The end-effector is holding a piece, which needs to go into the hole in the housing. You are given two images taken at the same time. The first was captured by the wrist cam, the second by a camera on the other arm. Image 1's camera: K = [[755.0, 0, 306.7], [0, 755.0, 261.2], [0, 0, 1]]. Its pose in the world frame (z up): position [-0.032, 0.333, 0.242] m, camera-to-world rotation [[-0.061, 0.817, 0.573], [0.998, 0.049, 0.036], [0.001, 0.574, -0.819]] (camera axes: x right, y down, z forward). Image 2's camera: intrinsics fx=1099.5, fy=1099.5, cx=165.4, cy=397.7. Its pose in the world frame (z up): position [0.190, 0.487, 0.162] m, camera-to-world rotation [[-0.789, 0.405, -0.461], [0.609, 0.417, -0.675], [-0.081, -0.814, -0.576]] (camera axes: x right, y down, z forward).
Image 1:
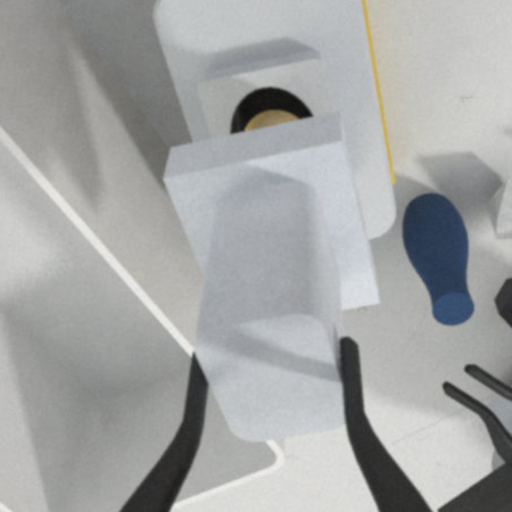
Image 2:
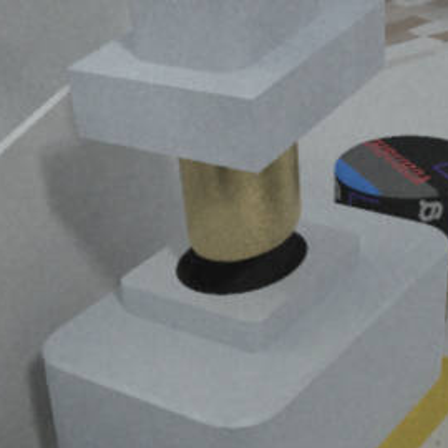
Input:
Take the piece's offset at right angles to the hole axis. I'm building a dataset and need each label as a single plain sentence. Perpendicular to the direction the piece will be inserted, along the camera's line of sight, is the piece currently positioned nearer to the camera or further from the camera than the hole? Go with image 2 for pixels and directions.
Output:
It is positioned nearer to the camera.
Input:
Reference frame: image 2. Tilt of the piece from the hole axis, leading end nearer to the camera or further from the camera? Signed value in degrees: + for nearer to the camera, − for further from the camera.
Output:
-3
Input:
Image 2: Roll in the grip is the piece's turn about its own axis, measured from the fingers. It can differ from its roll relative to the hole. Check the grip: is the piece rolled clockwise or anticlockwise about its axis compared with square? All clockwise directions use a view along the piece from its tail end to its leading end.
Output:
anticlockwise
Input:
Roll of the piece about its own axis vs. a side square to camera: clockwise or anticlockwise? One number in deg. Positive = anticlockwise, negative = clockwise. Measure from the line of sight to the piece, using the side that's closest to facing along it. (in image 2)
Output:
-35
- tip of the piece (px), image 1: (281, 154)
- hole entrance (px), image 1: (276, 141)
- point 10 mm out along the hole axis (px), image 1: (274, 158)
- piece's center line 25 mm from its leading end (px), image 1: (279, 207)
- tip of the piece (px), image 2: (245, 228)
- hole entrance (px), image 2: (242, 257)
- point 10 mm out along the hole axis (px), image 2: (240, 213)
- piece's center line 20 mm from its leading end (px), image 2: (237, 136)
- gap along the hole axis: 7 mm
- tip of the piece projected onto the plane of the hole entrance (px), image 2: (246, 260)
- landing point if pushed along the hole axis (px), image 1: (281, 142)
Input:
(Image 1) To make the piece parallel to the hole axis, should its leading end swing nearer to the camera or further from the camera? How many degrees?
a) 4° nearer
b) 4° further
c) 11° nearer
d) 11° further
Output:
b
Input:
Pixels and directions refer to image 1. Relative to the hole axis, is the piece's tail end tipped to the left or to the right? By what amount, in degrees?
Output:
1° right
